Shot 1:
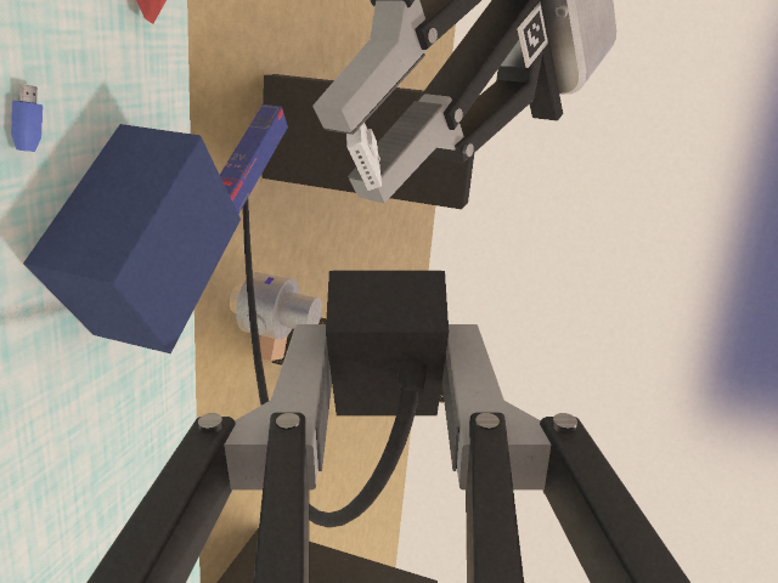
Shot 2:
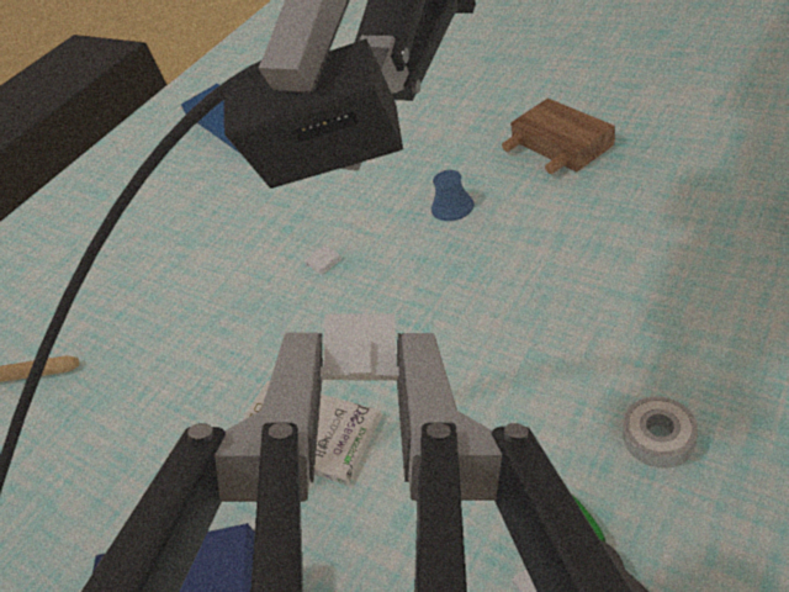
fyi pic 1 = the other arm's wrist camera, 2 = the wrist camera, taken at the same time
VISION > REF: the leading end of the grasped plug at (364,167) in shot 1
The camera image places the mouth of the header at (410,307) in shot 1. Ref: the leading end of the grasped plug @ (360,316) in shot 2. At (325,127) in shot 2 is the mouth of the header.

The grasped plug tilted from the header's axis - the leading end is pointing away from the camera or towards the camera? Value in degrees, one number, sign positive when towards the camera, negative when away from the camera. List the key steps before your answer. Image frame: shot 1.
Leading end at (364,167)
10 mm back along its center line: (363,148)
If it were straight, that would be at (365,144)
The difference has a component of 3.3 px away from the camera
At about 2.49 px/mm, that's 3.3 / 2.49 = 1.3 mm
Its back end leans asin(1.3 / 10) = 7° that way, so its leading end points towards the camera
Answer: +7

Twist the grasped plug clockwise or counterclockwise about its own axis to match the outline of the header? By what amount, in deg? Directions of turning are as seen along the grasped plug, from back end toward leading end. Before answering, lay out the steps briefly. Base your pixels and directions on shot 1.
Across its leading end, its midline runs from (357,170) to (372,165)
Matched to the header, that would run from (357,168) to (372,167)
So it's rolled about 20° clockwise
Answer: 20° counterclockwise
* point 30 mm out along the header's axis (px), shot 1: (407,218)
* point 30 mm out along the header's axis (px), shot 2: (334,223)
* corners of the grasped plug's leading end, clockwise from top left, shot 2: (325,313), (394,313), (394,319), (325,319)
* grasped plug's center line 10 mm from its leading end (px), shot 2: (359,355)
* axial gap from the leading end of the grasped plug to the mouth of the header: 50.1 mm
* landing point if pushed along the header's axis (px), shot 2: (342,153)
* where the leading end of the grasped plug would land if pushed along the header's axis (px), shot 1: (361,306)

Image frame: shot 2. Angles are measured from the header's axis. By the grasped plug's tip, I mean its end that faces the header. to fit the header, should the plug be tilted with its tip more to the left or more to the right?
left

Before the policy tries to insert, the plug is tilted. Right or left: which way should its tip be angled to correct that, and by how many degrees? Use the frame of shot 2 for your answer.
Left, 6 degrees

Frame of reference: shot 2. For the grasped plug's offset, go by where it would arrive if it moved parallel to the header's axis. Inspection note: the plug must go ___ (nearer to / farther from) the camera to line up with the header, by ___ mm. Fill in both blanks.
Nearer to, 11.6 mm

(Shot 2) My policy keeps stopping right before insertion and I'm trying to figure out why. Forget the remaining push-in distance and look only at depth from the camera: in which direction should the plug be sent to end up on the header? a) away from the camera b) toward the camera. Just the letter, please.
b
